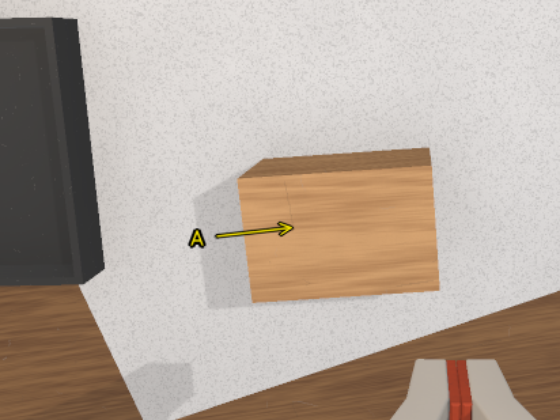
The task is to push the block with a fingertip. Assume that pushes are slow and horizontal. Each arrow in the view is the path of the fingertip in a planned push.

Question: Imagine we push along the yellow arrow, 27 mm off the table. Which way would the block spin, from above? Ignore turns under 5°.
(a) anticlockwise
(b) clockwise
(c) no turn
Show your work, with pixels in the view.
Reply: The push goes from [216, 236] to [291, 227].
In the view, it goes mostly right.
The center of mass is at [346, 220].
The push's line passes through the center of mass.
Pushing right, through the center of mass, slides it with almost no turn.
Answer: c
